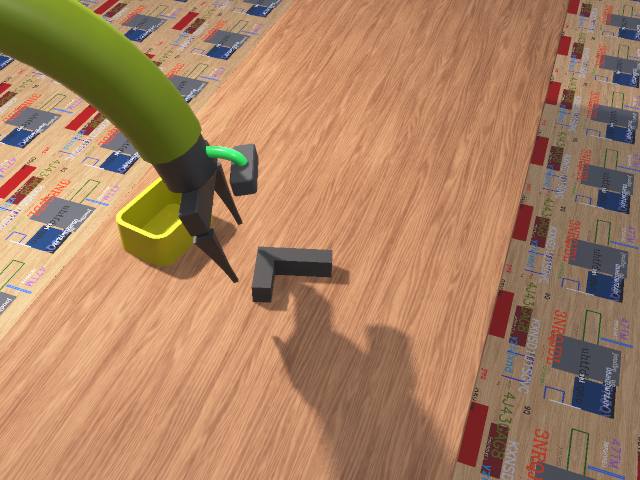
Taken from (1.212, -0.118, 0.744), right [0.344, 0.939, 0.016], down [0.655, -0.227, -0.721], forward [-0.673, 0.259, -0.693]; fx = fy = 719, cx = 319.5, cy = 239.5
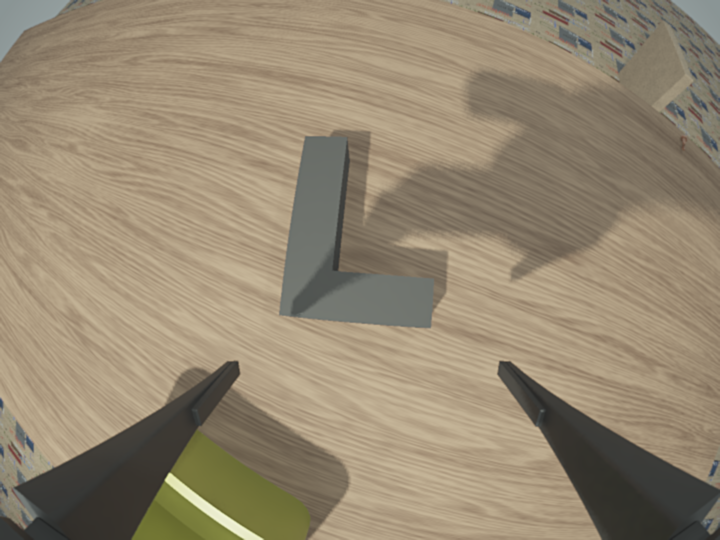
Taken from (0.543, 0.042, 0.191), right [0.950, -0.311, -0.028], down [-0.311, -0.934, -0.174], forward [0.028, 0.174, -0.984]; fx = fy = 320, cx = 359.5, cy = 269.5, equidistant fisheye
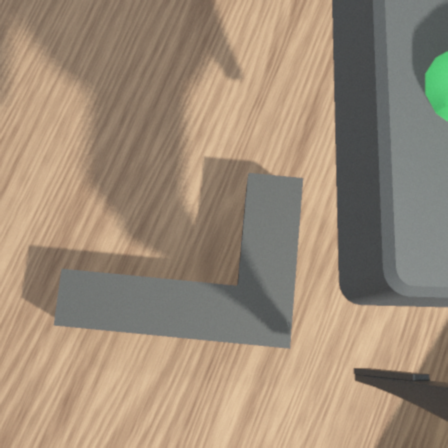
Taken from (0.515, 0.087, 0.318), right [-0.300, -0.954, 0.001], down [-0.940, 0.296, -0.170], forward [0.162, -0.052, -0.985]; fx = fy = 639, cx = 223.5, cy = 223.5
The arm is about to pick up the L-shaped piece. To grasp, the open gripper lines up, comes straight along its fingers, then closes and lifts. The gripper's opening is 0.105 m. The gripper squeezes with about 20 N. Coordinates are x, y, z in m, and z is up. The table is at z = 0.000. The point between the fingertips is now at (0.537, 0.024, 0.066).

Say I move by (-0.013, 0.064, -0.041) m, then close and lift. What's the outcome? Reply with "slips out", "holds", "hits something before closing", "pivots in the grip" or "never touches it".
holds

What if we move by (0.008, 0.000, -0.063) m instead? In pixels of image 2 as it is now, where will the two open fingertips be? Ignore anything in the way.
(292, 351) and (469, 350)
